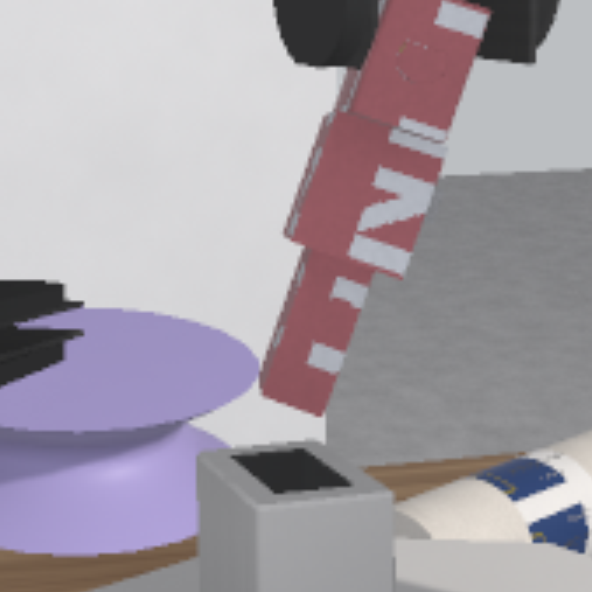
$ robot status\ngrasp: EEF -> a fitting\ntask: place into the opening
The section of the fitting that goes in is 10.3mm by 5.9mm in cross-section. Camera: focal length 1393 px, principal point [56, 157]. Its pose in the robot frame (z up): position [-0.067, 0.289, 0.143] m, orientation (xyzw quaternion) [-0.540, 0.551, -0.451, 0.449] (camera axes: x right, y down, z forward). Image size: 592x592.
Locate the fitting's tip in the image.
[288, 398]
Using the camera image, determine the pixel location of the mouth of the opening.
[290, 470]
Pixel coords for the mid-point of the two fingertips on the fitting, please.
[410, 61]
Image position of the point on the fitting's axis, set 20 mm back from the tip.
[357, 200]
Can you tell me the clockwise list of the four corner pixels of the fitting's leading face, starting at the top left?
[258, 380], [313, 400], [320, 417], [261, 396]
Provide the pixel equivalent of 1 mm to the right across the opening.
10.8
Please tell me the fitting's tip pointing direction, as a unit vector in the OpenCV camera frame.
[-0.33, 0.94, 0.03]
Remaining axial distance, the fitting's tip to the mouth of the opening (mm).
6.0 mm
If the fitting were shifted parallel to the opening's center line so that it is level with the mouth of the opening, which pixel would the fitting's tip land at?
[289, 459]
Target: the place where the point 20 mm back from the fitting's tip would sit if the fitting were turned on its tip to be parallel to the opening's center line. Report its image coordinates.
[284, 190]
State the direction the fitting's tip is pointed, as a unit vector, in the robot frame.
[-0.15, 0.34, -0.93]
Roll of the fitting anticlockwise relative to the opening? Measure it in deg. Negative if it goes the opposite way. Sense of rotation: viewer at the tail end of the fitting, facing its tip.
-20
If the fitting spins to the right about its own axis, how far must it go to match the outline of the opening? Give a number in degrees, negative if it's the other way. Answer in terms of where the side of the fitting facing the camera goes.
+20
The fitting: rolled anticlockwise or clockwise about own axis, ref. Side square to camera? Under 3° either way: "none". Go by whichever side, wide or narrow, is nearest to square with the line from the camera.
anticlockwise
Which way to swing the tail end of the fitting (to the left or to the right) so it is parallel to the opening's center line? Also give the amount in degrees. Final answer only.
left, 20°
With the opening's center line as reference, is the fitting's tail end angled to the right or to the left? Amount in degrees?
right, 20°
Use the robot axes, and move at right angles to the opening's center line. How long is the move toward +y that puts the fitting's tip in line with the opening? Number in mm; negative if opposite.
+0.5
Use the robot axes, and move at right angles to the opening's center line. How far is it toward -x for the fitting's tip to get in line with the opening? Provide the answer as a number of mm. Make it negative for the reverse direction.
+3.0
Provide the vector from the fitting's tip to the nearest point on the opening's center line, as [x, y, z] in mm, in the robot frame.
[-3.0, 0.5, 0.3]
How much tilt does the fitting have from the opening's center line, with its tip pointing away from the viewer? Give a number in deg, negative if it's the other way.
-7
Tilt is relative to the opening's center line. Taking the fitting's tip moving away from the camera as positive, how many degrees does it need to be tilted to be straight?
7°
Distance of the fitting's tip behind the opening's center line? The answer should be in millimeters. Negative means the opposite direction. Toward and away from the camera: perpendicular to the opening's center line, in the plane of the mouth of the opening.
+3.1
